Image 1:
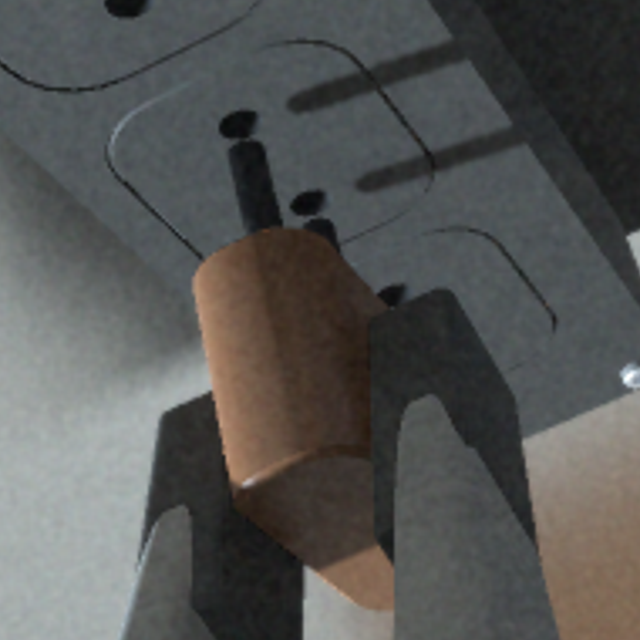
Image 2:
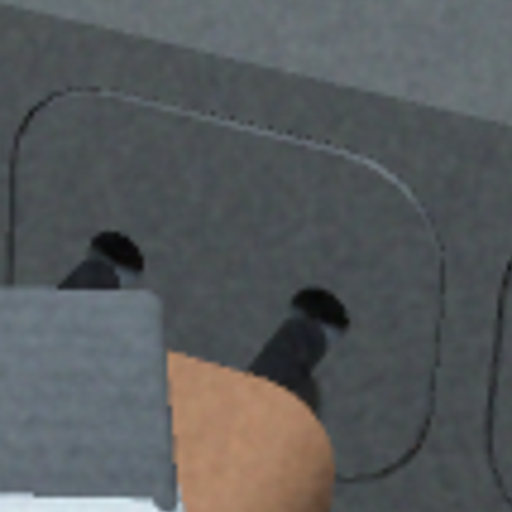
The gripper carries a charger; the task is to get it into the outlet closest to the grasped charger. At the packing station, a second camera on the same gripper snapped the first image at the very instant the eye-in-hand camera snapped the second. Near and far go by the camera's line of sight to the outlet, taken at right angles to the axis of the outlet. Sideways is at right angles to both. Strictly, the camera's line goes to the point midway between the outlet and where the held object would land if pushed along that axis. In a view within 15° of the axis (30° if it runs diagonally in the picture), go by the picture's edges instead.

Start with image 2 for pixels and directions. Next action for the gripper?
It's lined up and straight, so guide it straight in.
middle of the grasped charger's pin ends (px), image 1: [281, 188]
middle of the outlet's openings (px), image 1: [276, 165]
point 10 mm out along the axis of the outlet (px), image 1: [293, 231]
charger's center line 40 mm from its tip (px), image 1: [354, 489]
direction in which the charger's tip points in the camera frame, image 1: [-0.21, -0.70, 0.69]
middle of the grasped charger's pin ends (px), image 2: [201, 307]
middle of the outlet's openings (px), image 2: [215, 286]
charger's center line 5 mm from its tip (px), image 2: [177, 334]
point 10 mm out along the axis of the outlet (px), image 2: [168, 341]
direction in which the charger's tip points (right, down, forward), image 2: [0.45, -0.32, 0.84]
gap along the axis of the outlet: 4 mm
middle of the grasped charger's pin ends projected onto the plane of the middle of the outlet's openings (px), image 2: [218, 286]
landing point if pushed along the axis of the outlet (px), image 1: [276, 164]
